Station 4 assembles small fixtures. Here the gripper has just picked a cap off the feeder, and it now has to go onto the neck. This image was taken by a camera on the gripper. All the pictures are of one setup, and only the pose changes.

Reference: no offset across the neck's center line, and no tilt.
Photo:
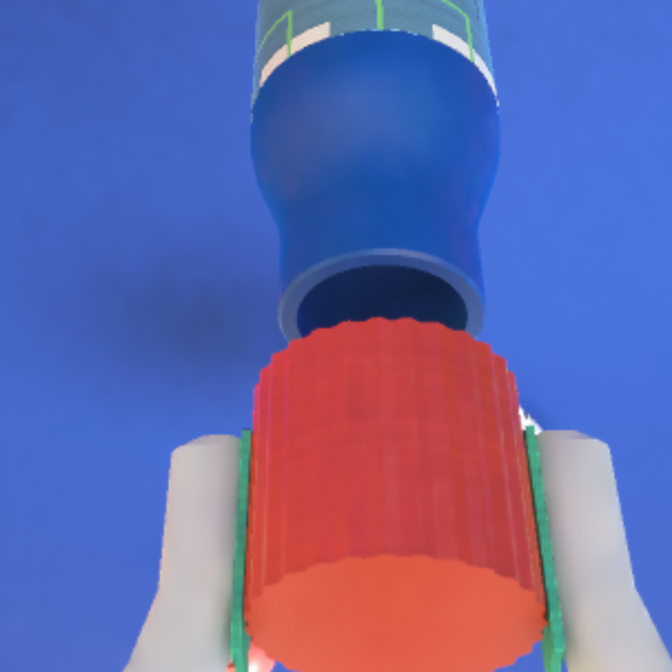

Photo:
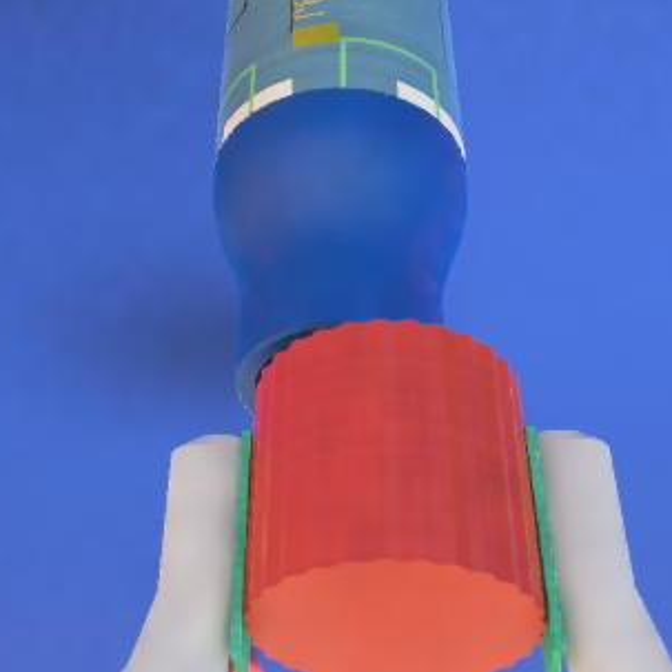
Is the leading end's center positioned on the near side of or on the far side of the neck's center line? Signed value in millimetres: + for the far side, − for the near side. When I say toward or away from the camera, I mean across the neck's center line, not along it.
-2.8
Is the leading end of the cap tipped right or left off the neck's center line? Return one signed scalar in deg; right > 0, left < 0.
1
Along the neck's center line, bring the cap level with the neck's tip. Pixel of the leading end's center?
(385, 375)
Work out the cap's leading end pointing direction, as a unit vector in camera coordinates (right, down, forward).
[0.04, -0.73, 0.68]

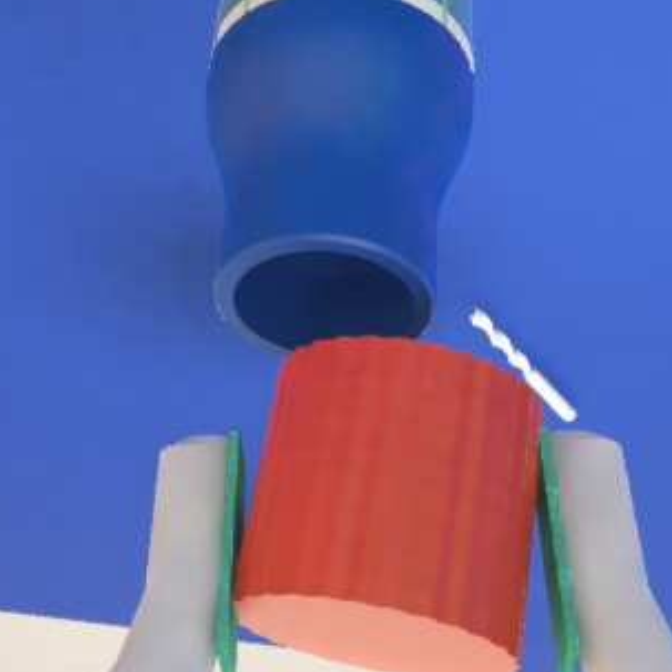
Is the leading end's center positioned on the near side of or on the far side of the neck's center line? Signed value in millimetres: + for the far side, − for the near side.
7.7
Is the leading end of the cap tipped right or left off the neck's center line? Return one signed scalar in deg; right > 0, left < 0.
7
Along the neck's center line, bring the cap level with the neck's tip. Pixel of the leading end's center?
(410, 348)
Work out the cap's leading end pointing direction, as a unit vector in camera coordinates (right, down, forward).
[0.20, -0.83, 0.51]

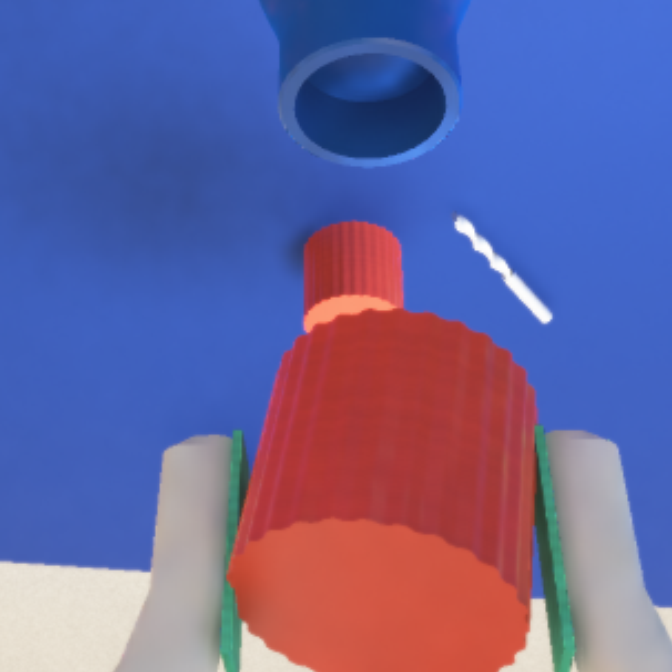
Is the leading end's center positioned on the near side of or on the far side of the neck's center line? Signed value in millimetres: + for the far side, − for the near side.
3.1
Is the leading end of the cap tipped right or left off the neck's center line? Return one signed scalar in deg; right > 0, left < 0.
9
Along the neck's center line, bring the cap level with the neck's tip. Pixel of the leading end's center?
(390, 122)
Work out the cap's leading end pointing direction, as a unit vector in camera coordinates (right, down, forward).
[0.19, -0.63, 0.75]

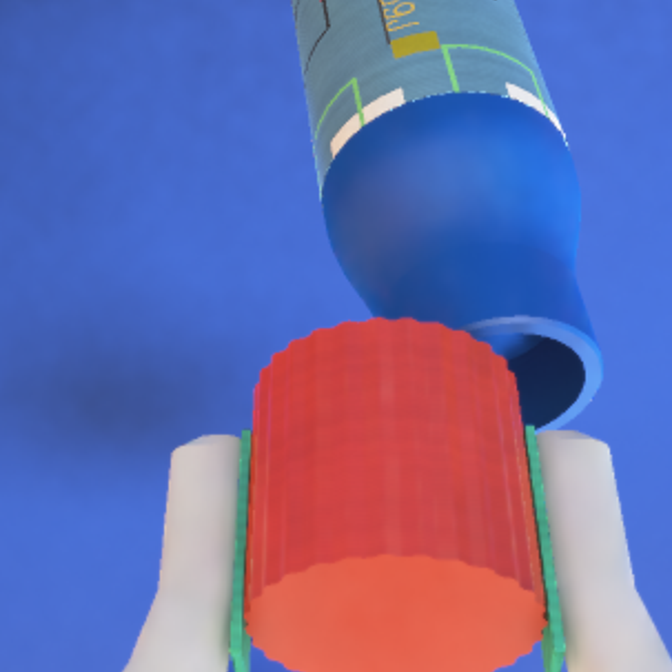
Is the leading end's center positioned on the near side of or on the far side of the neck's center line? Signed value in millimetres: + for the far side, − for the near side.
-5.1
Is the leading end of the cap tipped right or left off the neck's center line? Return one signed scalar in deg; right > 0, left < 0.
6
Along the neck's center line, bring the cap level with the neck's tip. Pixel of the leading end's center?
(382, 385)
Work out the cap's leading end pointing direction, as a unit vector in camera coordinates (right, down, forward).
[0.03, -0.72, 0.70]
